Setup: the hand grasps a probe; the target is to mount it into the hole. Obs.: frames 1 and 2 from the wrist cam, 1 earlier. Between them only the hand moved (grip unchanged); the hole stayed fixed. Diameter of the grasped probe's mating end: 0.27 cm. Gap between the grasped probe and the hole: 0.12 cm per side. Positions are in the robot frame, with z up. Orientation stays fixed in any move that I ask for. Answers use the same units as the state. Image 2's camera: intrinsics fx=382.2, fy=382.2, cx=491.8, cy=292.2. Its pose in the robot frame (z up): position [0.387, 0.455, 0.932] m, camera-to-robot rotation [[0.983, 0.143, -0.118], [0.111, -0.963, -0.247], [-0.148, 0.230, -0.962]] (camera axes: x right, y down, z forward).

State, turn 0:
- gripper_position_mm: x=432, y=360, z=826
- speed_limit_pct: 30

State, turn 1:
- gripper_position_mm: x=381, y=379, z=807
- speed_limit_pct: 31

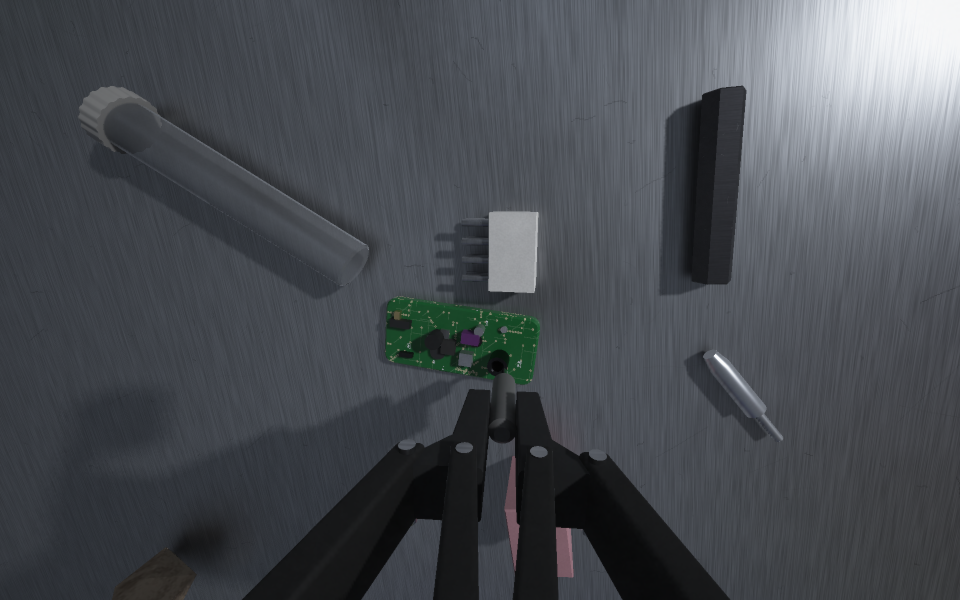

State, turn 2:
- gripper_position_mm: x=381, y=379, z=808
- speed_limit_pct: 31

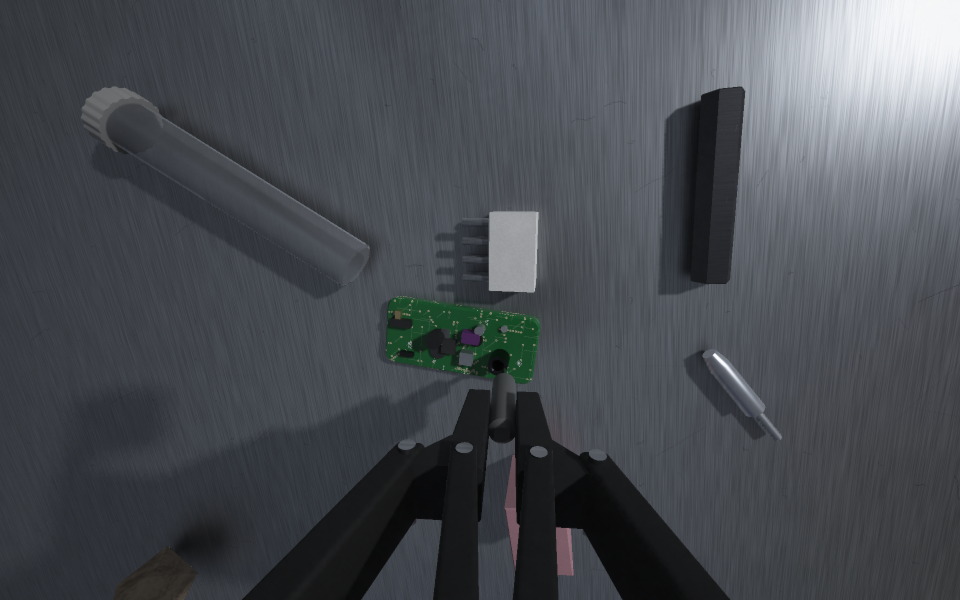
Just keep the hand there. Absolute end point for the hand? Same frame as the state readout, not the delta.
x=381, y=379, z=808

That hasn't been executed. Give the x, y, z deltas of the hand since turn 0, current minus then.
x=-51, y=19, z=-18

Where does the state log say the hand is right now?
x=381, y=379, z=808
